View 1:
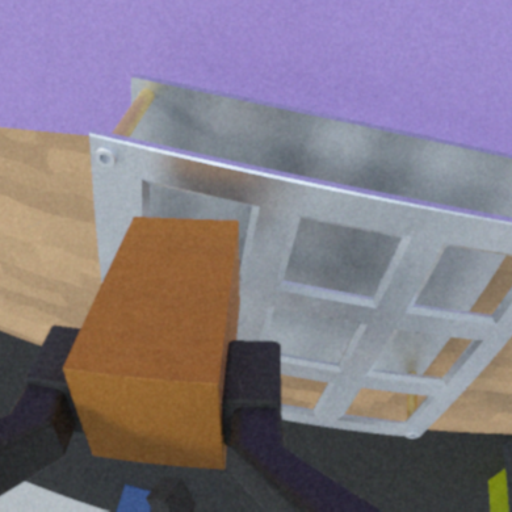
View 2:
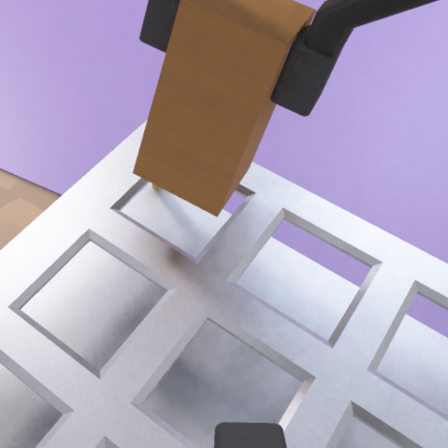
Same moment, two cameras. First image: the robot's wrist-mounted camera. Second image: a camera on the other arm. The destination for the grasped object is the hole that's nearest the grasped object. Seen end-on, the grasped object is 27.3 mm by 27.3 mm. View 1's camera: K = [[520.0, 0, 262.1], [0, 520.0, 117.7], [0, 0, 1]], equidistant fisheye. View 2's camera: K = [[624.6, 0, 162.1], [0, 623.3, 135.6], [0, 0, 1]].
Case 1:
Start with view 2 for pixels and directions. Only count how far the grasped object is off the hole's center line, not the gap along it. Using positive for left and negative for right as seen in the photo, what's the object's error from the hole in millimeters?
-2.2 mm
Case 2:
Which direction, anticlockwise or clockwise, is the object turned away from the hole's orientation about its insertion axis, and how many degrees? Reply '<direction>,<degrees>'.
anticlockwise,9
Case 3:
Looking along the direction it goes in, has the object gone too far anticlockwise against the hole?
Yes
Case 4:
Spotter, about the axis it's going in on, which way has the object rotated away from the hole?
Counterclockwise
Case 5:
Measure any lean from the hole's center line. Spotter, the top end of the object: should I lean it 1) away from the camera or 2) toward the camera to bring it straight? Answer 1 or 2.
2
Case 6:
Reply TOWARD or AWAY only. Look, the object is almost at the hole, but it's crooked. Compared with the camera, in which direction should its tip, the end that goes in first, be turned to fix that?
AWAY
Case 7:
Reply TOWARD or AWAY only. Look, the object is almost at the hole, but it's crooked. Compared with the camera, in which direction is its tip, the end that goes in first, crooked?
TOWARD
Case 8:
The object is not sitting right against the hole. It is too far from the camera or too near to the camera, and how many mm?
Too far from the camera, by 1.4 mm.
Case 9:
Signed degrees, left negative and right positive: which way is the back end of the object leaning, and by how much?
+12°
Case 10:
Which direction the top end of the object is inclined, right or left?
It is inclined to the right.
